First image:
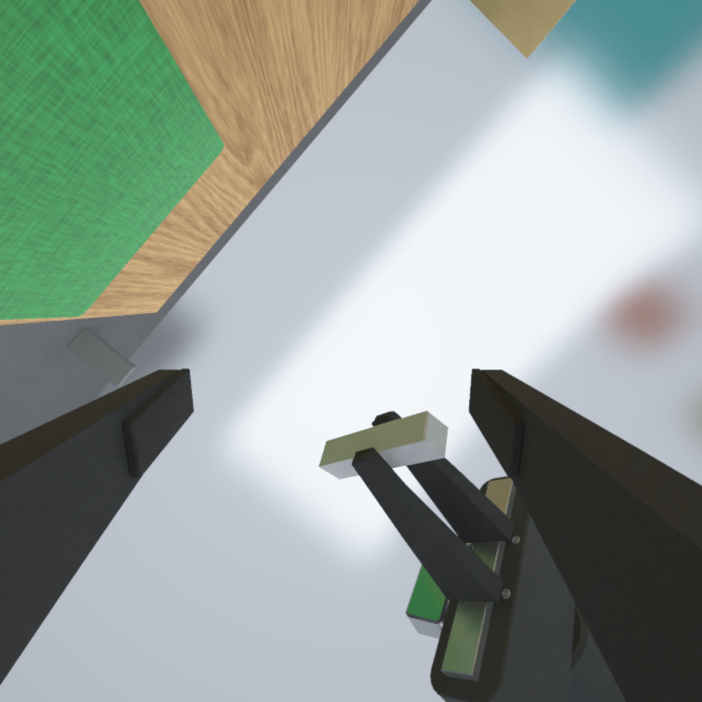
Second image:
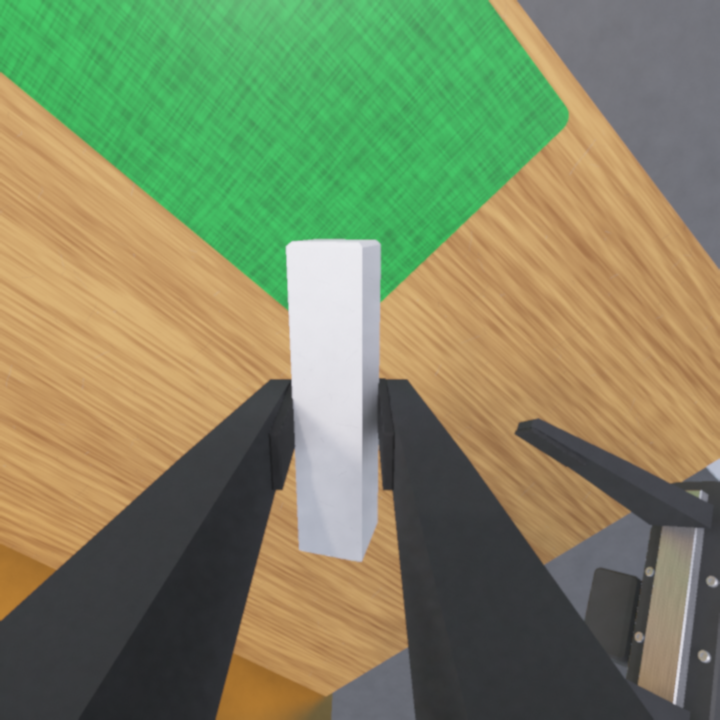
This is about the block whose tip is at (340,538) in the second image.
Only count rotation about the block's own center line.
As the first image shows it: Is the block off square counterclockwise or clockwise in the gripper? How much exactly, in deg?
counterclockwise, 15°
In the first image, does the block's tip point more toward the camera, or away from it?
toward
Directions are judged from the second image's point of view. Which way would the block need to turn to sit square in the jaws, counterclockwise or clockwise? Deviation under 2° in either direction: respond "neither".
counterclockwise
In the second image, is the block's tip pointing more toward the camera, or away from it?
away
